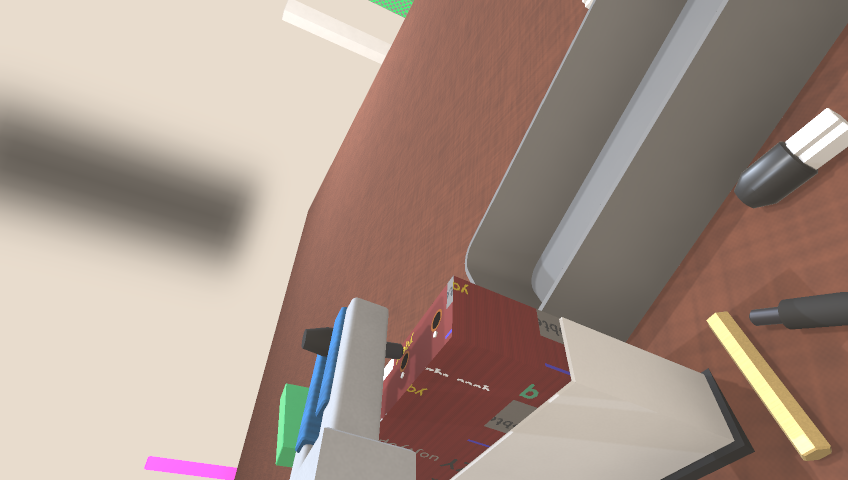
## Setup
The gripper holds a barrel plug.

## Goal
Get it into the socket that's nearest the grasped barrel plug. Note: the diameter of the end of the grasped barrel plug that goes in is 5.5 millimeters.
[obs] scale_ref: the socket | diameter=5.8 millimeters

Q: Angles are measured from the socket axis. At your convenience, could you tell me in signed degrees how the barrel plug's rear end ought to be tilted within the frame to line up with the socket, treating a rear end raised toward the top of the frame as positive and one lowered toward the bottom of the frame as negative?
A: +11°

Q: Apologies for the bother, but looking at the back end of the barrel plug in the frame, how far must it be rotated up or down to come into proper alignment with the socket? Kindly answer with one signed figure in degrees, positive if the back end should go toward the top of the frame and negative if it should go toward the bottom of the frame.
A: +11°

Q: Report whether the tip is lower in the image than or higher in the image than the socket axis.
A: higher
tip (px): (401, 351)
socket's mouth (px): (404, 361)
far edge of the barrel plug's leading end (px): (399, 351)
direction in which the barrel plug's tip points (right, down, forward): [0.91, 0.21, 0.36]
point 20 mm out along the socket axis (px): (350, 342)
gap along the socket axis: 1.5 mm
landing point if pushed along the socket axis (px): (405, 353)
